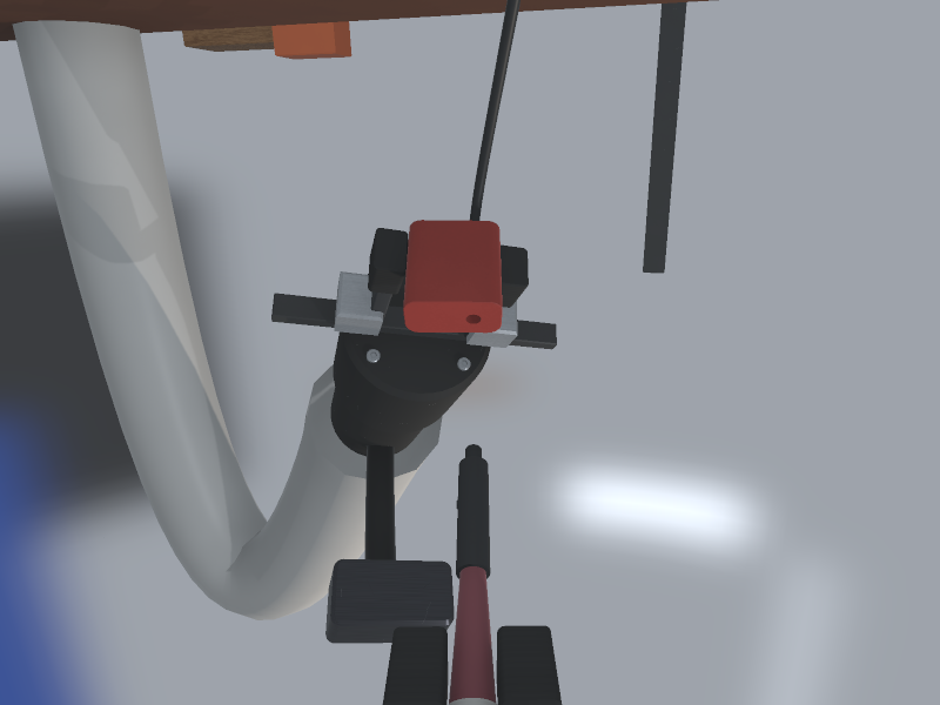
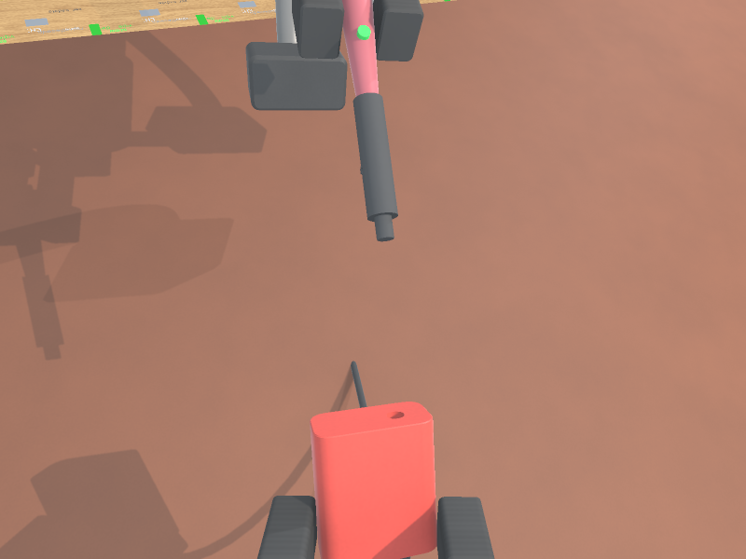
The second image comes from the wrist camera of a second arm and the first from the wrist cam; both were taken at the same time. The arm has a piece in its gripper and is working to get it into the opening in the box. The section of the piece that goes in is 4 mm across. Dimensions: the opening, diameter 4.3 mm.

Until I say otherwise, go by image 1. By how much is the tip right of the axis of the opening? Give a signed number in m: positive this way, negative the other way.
0.000

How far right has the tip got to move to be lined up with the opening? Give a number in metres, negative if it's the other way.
0.000

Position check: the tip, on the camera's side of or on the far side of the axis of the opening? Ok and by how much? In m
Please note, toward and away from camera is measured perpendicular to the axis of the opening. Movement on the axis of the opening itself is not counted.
0.001 m to the camera's side

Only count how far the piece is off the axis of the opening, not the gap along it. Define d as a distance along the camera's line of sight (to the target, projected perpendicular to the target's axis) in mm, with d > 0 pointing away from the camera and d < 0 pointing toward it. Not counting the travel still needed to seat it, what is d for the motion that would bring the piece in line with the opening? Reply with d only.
1

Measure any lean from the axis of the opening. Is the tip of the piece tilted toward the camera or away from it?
away

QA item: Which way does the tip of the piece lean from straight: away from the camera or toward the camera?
The tip leans 16° away from the camera.
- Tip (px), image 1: (473, 449)
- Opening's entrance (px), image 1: (473, 319)
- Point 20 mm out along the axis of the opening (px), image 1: (473, 380)
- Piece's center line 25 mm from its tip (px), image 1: (473, 538)
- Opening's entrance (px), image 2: (395, 415)
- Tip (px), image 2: (385, 239)
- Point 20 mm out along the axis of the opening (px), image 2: (391, 330)
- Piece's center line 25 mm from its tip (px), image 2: (372, 134)
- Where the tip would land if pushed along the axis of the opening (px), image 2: (393, 413)
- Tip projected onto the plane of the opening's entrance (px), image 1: (473, 316)

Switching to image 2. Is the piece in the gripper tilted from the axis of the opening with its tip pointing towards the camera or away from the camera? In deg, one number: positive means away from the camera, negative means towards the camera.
-16

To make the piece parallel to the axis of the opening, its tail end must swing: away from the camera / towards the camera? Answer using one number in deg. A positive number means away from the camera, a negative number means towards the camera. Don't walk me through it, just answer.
-16

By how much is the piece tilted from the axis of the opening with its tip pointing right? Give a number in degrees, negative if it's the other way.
4

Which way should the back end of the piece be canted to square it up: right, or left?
It should be canted right.
